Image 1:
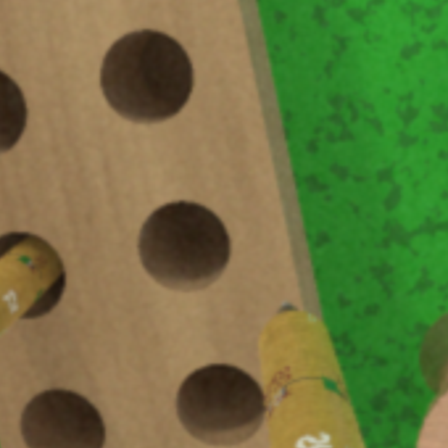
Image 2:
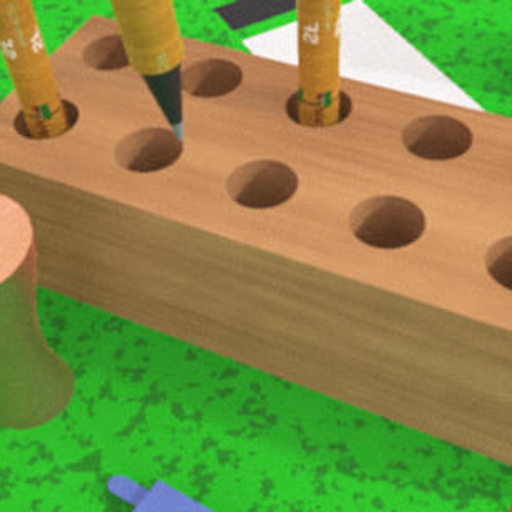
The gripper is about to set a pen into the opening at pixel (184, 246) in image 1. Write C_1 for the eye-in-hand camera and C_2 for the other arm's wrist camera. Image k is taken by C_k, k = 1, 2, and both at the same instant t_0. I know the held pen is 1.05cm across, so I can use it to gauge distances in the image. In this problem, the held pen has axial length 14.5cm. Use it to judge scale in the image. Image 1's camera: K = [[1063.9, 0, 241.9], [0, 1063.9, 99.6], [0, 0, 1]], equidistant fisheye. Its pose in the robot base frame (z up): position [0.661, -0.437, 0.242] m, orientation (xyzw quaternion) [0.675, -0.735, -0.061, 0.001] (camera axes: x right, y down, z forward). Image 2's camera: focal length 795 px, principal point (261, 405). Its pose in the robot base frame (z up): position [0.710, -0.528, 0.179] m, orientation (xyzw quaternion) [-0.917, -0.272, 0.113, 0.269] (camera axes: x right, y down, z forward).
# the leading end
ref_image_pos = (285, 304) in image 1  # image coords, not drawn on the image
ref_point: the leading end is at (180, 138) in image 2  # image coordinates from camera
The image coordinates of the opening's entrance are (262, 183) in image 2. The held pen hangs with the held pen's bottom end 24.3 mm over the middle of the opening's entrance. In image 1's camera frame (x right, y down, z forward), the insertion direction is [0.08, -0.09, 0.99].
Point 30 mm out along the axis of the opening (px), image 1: (158, 288)
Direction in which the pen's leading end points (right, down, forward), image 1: [-0.02, -0.11, 0.99]
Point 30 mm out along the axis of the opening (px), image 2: (253, 72)
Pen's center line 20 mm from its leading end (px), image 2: (156, 55)
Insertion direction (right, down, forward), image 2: [0.06, 0.56, 0.83]
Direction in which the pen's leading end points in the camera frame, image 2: [0.14, 0.49, 0.86]
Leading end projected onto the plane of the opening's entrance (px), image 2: (195, 225)
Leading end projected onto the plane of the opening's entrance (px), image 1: (291, 268)
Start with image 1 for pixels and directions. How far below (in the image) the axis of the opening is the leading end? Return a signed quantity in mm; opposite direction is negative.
+3.7
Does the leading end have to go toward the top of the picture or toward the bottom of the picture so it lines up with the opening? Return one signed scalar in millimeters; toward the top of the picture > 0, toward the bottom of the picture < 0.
+3.7
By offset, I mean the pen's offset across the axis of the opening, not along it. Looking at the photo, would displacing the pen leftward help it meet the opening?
Yes
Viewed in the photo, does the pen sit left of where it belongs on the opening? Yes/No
No
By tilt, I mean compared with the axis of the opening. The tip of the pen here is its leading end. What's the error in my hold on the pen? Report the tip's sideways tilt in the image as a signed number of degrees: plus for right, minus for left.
-5.9°
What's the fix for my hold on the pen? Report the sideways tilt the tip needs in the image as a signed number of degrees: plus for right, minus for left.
5.9°
